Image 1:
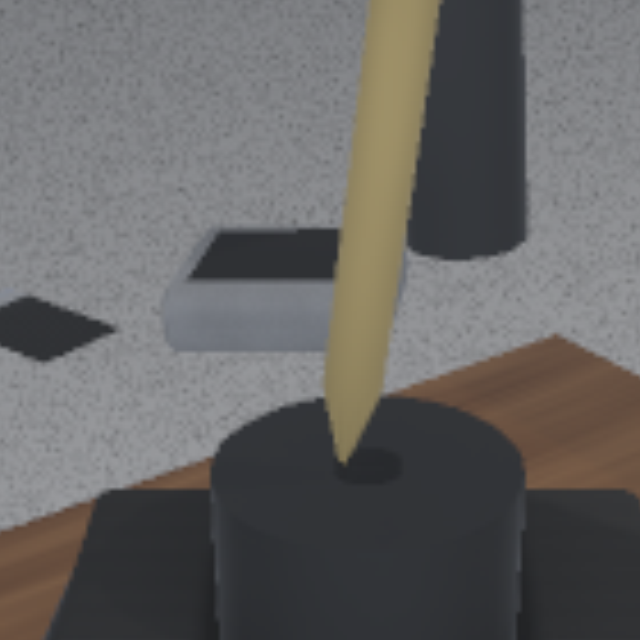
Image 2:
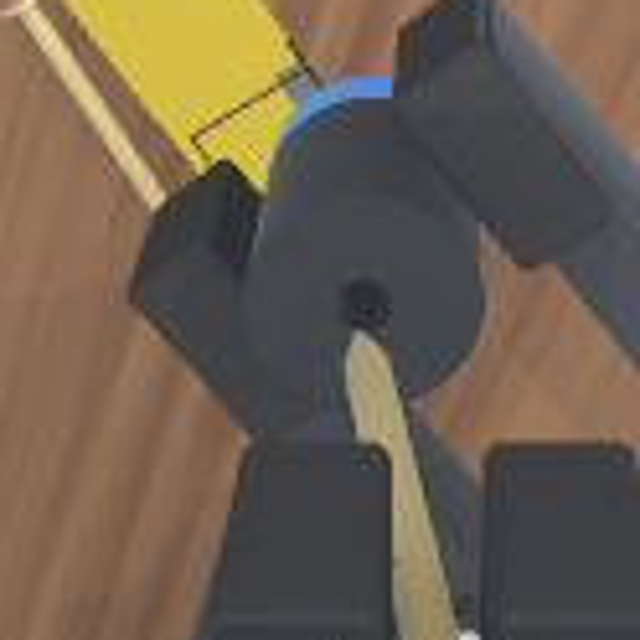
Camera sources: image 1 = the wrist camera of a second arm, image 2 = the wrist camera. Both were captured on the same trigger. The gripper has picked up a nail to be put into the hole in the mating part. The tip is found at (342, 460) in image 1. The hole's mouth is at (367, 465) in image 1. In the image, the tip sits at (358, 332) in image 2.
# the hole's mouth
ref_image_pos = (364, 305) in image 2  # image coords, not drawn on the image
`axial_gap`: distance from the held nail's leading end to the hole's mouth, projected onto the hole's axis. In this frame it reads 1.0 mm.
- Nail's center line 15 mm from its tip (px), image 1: (374, 221)
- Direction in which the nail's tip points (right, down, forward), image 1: [-0.11, 0.83, 0.55]
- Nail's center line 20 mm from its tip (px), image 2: (393, 482)
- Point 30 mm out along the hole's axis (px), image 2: (346, 544)
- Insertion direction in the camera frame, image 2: [0.02, -0.53, 0.85]
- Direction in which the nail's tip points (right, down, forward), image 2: [-0.13, -0.53, 0.84]
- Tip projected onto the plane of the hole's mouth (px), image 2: (359, 326)
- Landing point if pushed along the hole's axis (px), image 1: (342, 475)

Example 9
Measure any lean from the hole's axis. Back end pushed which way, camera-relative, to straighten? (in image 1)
Away from the camera.

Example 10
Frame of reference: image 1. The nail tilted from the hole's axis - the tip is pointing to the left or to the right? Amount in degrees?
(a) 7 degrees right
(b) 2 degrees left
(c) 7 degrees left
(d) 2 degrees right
c

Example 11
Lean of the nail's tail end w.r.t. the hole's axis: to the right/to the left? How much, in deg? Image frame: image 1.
7 degrees right

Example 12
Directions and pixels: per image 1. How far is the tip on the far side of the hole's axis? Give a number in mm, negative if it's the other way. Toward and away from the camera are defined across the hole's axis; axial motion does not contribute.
-1.1

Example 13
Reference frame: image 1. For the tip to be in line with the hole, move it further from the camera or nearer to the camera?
Further

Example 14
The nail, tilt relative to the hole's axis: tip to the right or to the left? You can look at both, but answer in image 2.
Left

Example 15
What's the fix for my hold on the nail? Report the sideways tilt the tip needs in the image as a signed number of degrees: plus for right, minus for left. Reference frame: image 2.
9°
